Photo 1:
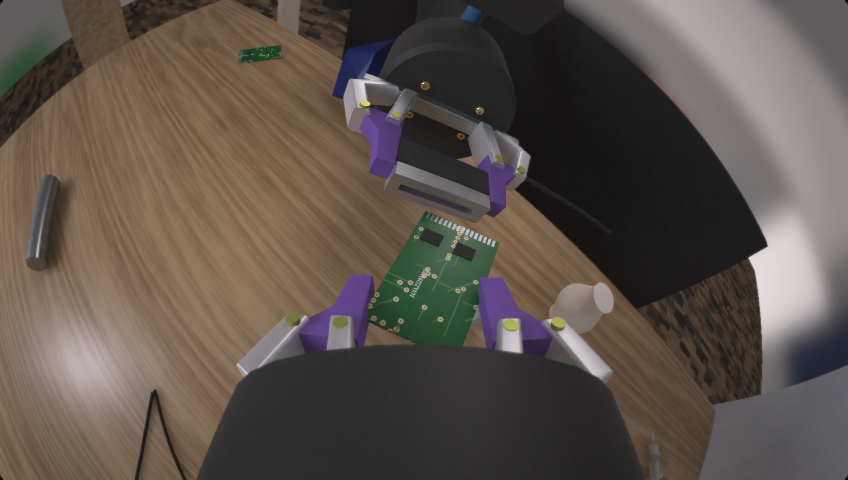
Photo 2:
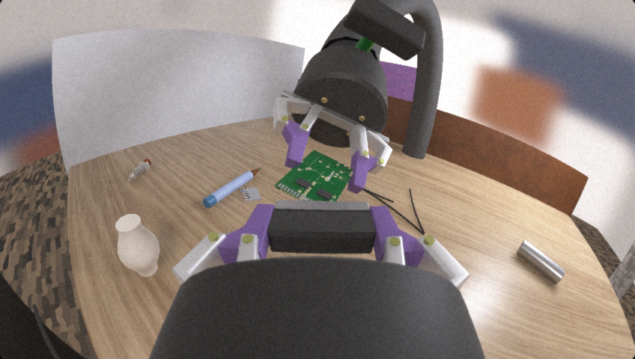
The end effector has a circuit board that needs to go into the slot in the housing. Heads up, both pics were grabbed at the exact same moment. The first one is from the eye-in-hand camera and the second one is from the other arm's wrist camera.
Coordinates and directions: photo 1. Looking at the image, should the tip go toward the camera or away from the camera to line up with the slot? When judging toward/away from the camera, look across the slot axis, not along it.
Toward

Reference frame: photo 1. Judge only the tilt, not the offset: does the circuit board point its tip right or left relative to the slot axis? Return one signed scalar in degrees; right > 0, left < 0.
18

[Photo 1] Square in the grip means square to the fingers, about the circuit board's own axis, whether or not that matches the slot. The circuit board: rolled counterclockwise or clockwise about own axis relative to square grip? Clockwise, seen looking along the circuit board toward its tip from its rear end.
Clockwise

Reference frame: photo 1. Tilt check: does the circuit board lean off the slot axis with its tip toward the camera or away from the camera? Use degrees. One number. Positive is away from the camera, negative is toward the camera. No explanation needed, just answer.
11

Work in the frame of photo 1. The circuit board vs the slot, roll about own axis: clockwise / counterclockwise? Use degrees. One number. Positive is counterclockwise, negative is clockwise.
18

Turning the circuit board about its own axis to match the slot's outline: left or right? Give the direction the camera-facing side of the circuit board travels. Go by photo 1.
Right

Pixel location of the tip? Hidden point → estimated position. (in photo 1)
[462, 227]

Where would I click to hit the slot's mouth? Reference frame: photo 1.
[438, 200]

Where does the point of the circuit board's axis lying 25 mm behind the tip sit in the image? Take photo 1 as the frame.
[441, 271]

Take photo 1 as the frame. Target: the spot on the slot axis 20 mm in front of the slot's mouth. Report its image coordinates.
[436, 239]

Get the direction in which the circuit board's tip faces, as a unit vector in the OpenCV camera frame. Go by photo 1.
[0.39, -0.69, 0.62]

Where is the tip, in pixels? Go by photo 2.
[300, 200]

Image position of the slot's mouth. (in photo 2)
[321, 211]

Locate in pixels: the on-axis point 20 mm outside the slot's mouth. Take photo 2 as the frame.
[322, 190]

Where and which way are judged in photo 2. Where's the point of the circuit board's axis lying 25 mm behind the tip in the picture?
[318, 179]

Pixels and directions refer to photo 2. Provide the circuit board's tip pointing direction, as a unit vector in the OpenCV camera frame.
[-0.39, 0.47, -0.79]

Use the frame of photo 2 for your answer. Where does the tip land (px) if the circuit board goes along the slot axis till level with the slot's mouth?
[298, 211]

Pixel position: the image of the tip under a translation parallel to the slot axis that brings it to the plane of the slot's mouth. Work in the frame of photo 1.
[462, 208]

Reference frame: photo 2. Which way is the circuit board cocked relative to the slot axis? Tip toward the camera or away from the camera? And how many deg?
3 deg away

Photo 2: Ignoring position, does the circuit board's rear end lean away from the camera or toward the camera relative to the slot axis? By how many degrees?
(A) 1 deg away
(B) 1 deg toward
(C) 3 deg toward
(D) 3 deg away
C
